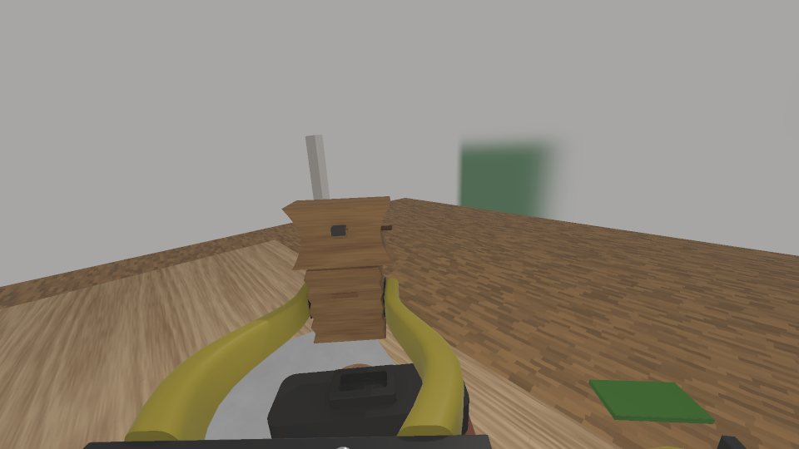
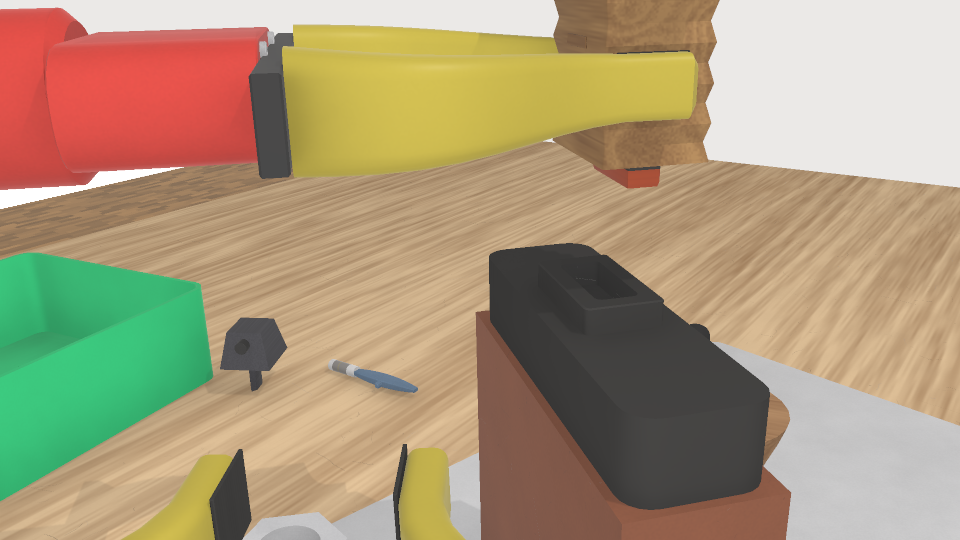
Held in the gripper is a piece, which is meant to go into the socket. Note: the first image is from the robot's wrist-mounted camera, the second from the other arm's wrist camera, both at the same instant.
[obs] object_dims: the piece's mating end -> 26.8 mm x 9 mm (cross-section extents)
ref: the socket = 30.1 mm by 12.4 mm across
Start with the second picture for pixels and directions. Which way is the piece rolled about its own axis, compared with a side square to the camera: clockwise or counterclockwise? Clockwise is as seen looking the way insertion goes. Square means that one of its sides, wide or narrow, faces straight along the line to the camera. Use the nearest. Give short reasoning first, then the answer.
Across its tip, its midline runs from [609, 178] to [638, 175]
Square to the camera, that would run from [608, 176] to [640, 177]
So it's rolled about 23° counterclockwise
So: Counterclockwise

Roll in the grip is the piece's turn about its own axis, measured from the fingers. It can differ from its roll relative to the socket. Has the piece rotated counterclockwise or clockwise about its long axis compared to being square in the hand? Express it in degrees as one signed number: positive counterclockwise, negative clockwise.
3

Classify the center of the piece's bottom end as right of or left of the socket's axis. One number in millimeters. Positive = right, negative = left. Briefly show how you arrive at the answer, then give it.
Tip at [624, 176], socket at [597, 279]
Gap along the axis ≈ 27.8 mm
Pushed straight in, it lands at [620, 271]
Its miss has a component of 23.3 px right
Scale that way ≈ 3.54 px/mm
Offset = 23.3 / 3.54 = 6.6 mm
So: 6.6

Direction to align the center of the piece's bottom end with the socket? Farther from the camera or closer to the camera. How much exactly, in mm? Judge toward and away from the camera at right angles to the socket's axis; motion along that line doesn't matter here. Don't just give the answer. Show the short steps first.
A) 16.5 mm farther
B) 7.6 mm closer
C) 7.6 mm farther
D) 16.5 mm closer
The second picture: tip at [624, 176], socket at [597, 279]
The first picture: tip at [354, 334], socket at [363, 380]
Let g be the gap along the axis, d the offset away from the second picture's camera, and s the offset to the right in the second picture
s ≈ 6.6 mm
In the second picture it looks 28.7 mm out along the axis: 0.94 g + 0.34 d = 28.7
In the first picture it looks -3.0 mm across the axis (right is positive): -0.85 d + 0.52 s = -3.0
Solving: g = 27.8 mm, d = 7.6 mm
So: B
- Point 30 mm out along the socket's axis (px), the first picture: [359, 341]
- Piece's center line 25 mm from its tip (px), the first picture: [350, 300]
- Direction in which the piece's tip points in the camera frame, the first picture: [0.04, 0.96, 0.28]
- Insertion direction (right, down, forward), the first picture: [0.04, 0.96, 0.28]
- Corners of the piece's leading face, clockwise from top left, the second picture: [593, 168], [621, 166], [657, 186], [627, 188]
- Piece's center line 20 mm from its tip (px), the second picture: [627, 104]
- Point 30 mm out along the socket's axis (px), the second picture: [600, 175]
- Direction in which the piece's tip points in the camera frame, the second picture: [0.02, 0.94, 0.33]
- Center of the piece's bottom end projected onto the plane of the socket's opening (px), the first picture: [357, 369]

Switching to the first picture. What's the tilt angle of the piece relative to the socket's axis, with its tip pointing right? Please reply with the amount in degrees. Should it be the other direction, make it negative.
0
